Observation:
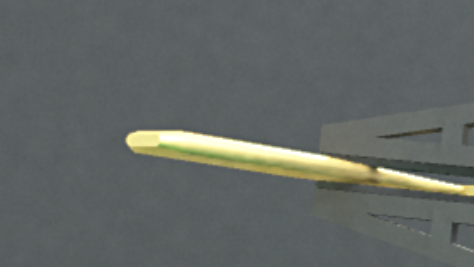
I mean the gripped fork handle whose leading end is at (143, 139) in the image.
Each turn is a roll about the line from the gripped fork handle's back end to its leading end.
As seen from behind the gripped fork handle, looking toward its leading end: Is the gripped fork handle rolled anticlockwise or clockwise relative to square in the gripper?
Clockwise

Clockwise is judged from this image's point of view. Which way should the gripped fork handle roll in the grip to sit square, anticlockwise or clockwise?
Clockwise

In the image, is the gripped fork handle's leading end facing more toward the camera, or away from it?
Toward

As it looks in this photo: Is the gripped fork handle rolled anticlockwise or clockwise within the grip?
Anticlockwise
